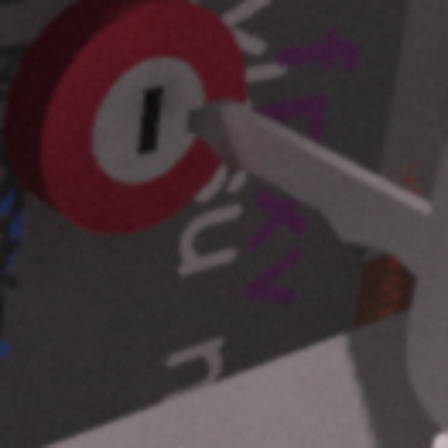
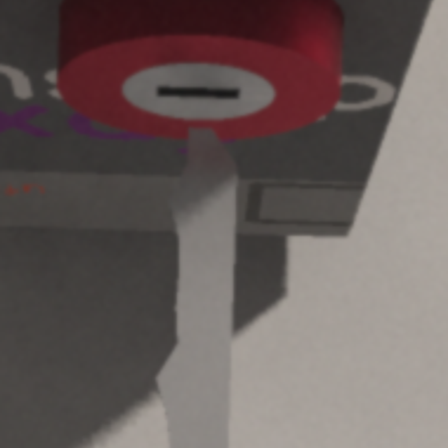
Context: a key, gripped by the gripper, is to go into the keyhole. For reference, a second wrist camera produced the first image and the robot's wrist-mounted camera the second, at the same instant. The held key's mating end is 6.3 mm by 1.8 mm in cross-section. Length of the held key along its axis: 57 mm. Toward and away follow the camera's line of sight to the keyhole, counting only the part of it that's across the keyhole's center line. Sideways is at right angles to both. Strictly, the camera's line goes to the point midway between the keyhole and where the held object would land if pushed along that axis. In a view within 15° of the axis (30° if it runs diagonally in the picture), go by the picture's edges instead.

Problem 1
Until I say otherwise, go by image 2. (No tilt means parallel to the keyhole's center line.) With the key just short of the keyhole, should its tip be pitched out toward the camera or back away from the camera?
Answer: Back away from the camera
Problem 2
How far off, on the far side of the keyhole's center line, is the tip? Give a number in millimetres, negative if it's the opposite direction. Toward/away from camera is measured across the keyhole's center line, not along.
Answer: +3.6
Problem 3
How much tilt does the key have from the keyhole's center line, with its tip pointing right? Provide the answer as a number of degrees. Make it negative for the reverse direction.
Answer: 0
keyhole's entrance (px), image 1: (150, 120)
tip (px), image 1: (195, 119)
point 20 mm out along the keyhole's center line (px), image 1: (296, 208)
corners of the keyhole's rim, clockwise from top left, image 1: (143, 88), (164, 84), (156, 151), (136, 156)
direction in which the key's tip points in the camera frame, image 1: [-0.75, -0.34, 0.57]
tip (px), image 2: (199, 131)
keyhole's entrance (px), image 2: (198, 92)
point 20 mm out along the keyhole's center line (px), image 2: (188, 338)
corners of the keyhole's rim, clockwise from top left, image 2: (156, 85), (240, 88), (239, 98), (157, 95)
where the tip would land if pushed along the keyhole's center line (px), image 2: (200, 108)
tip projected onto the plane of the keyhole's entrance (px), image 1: (182, 111)
